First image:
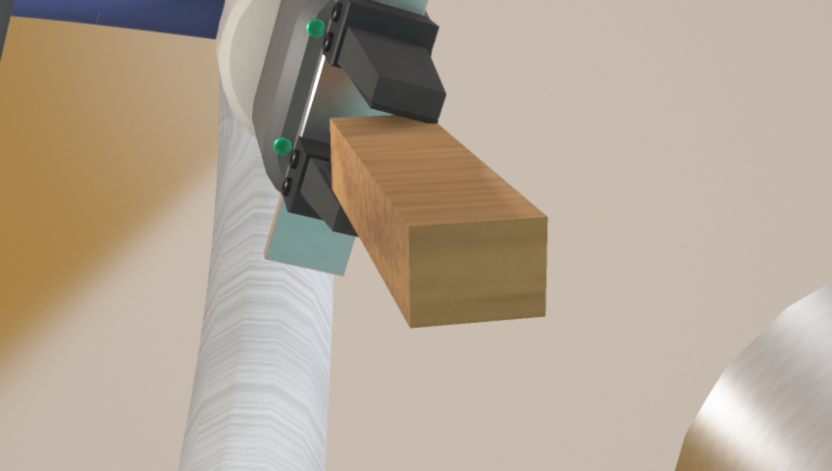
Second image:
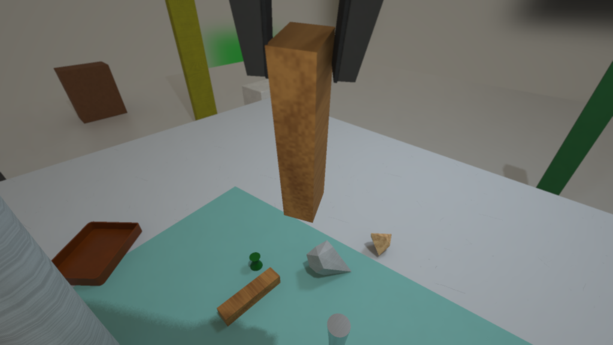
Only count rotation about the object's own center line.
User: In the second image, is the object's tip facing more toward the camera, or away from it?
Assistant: away
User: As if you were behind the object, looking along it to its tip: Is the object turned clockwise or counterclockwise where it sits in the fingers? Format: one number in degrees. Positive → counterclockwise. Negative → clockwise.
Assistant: -17.5
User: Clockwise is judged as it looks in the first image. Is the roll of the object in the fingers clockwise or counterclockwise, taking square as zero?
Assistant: counterclockwise
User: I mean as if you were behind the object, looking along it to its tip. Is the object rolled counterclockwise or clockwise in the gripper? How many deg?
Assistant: clockwise, 17.5 degrees
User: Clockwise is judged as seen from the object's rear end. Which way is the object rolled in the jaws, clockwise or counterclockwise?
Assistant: clockwise
